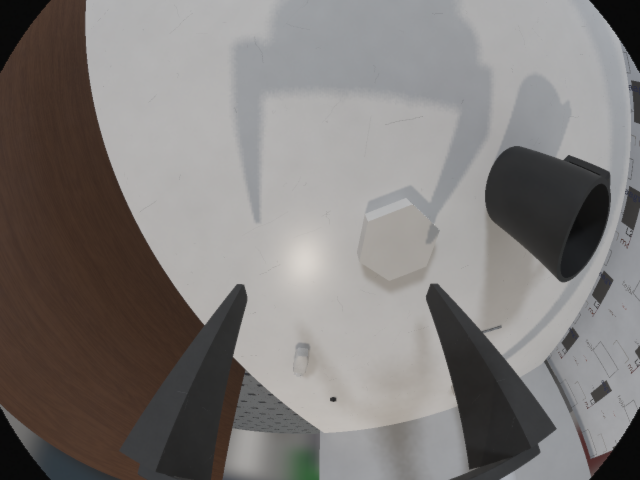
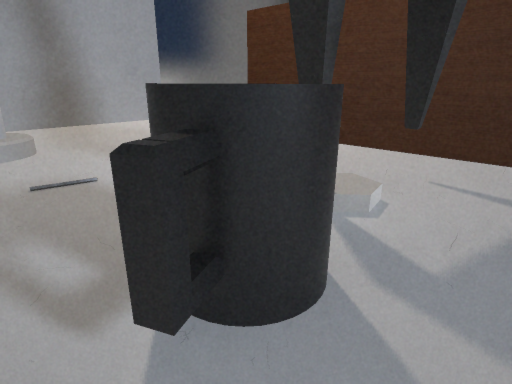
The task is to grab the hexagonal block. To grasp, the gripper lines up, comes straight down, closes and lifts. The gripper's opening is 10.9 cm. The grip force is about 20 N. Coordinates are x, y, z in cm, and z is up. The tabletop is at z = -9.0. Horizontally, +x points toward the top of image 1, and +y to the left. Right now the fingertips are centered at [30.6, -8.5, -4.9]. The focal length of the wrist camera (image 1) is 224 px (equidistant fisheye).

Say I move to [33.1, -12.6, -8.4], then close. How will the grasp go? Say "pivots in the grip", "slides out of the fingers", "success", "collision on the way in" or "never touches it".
success
